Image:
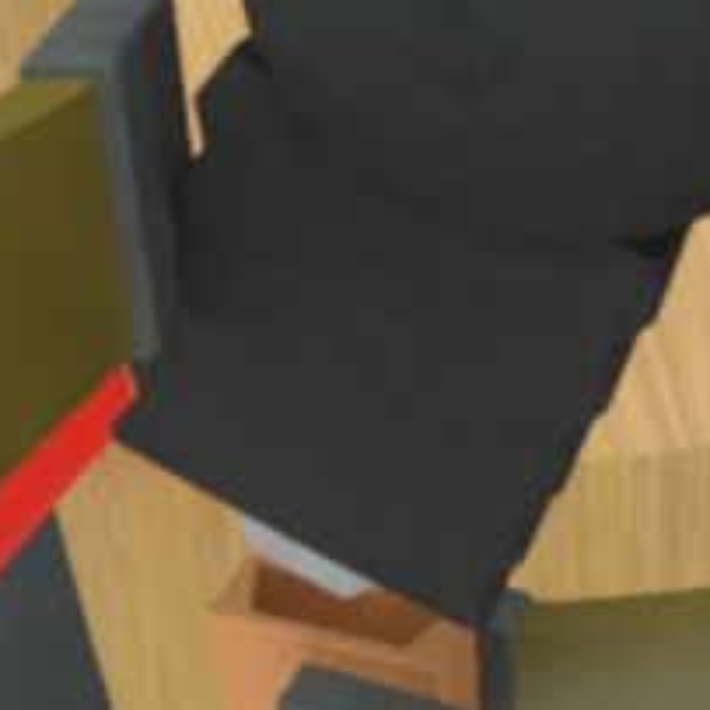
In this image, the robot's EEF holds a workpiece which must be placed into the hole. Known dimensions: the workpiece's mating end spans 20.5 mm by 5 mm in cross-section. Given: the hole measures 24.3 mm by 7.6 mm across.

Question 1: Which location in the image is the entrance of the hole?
[339, 607]
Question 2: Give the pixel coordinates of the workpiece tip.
[303, 562]
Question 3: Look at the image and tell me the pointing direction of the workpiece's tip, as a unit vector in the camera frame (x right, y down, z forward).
[-0.33, 0.84, 0.43]
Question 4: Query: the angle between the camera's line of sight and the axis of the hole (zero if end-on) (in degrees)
47
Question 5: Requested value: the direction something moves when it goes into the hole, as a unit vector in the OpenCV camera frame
[0.02, 0.94, 0.34]
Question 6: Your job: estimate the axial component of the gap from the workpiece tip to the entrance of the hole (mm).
7.2
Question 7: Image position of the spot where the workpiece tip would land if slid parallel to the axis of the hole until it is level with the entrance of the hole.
[309, 610]
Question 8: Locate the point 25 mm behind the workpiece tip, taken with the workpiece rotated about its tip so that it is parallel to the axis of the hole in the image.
[280, 370]
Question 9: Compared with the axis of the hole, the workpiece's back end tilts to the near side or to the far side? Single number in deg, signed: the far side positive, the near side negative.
-11
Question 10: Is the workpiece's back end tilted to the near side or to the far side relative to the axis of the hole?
near side
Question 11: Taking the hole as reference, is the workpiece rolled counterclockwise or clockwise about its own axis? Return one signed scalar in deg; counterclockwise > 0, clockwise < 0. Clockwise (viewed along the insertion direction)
0
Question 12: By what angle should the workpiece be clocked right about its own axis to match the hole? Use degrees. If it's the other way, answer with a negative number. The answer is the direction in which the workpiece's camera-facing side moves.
0
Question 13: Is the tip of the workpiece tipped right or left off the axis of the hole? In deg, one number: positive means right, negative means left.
-19
